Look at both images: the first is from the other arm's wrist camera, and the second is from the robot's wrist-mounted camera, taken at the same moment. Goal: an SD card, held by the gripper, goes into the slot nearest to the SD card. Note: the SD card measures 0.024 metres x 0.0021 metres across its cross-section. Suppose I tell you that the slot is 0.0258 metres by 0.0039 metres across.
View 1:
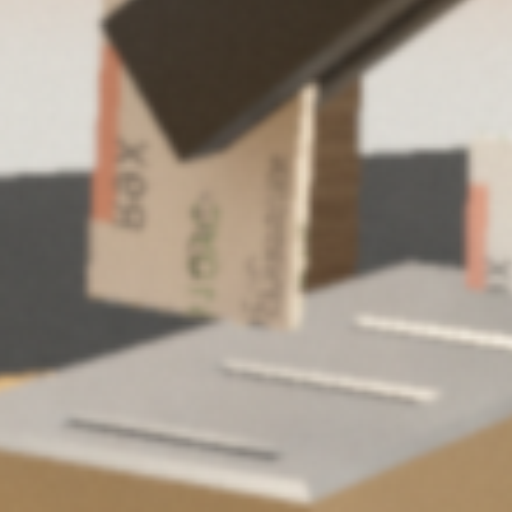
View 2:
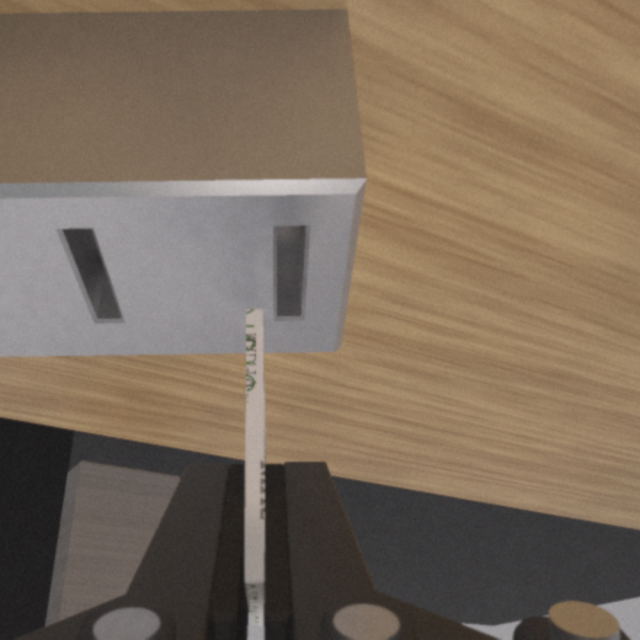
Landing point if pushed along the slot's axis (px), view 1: (189, 424)
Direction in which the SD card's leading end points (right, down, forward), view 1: [-0.06, 0.99, 0.10]
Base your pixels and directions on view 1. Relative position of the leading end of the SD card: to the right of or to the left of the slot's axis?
Right
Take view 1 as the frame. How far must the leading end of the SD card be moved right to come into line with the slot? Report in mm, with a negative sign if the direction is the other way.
-1.9
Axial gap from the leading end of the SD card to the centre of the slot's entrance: 11.5 mm
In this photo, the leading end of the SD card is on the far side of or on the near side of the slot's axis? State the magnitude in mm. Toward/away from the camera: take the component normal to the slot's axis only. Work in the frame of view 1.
4.7 mm to the far side
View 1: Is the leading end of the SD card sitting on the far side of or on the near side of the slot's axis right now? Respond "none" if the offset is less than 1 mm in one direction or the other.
Far side
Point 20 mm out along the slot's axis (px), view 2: (294, 407)
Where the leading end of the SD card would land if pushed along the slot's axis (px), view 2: (256, 281)
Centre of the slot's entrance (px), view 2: (290, 277)
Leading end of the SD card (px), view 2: (256, 352)
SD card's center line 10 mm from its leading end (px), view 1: (197, 214)
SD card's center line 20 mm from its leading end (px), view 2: (257, 498)
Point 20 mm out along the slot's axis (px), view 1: (175, 236)
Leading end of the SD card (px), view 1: (192, 312)
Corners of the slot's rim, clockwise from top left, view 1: (51, 421), (74, 413), (291, 450), (271, 458)
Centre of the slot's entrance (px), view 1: (170, 435)
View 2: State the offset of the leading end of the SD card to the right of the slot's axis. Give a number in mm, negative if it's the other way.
-5.0
